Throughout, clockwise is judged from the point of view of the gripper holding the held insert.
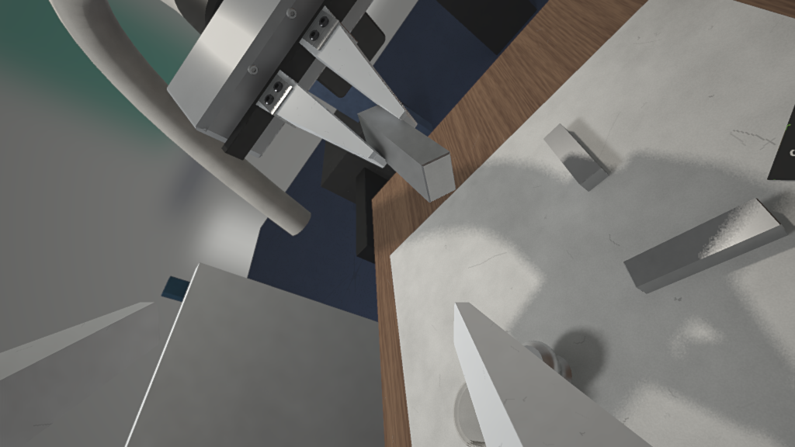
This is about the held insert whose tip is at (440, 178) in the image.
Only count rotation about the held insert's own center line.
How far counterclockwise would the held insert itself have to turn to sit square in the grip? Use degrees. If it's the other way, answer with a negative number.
-32
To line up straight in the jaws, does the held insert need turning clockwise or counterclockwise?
clockwise
